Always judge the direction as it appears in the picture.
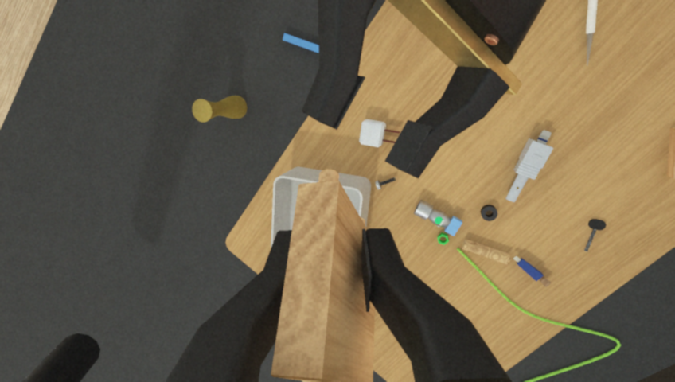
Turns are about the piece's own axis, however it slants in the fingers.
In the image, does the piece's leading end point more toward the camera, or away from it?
away
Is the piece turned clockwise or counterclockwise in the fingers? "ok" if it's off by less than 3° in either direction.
counterclockwise
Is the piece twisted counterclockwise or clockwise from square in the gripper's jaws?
counterclockwise
